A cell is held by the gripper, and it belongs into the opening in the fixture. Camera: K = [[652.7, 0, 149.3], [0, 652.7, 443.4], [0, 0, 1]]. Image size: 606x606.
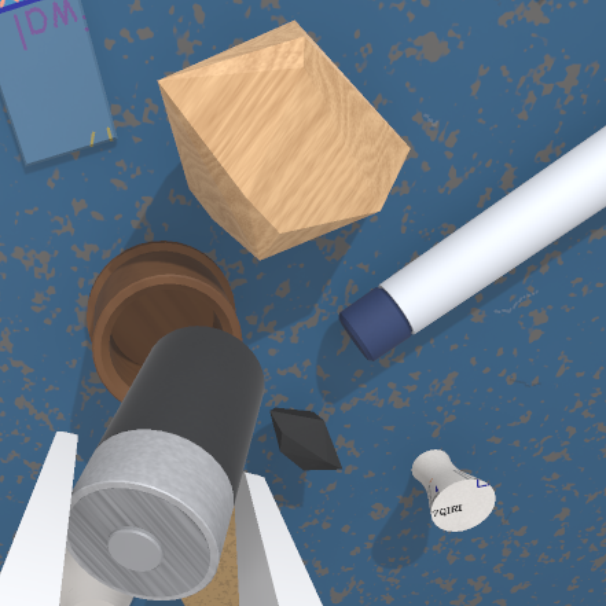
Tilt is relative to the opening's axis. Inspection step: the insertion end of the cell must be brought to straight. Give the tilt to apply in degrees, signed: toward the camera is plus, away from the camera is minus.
-3°
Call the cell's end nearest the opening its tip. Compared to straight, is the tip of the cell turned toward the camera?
Yes
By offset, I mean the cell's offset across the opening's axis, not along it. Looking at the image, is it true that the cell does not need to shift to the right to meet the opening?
Yes
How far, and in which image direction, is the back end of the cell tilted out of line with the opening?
20° to the left
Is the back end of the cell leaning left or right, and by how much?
Left, 20°
